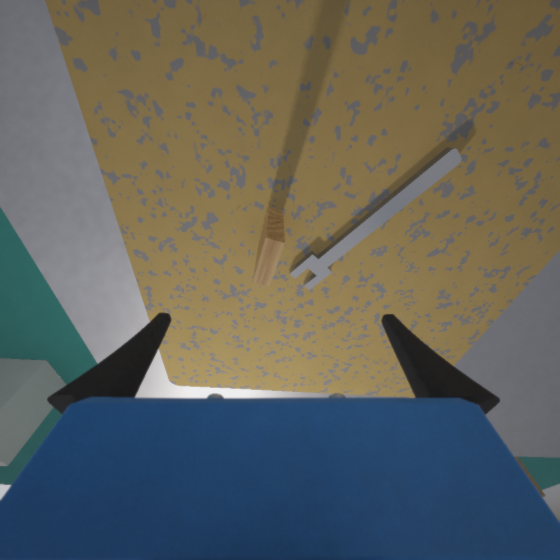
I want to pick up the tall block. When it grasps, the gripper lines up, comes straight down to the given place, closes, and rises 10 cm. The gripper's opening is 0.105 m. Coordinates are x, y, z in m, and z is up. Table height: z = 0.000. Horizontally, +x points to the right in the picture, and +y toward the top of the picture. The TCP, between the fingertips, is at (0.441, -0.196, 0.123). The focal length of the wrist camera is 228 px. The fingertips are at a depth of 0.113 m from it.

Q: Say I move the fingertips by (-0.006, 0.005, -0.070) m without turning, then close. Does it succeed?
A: Yes

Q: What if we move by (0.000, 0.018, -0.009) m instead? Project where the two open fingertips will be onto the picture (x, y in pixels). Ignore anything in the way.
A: (167, 276) and (384, 278)

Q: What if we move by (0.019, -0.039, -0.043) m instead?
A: (232, 313) and (372, 314)

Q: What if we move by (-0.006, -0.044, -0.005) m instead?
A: (183, 361) and (351, 362)

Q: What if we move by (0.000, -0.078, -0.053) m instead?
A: (218, 337) and (337, 338)

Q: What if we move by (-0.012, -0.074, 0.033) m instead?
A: (163, 452) and (348, 452)

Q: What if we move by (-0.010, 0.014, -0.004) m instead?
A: (143, 288) and (365, 290)

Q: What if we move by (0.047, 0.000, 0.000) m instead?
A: (264, 316) and (474, 317)

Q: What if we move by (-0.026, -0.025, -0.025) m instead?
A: (156, 317) and (318, 318)
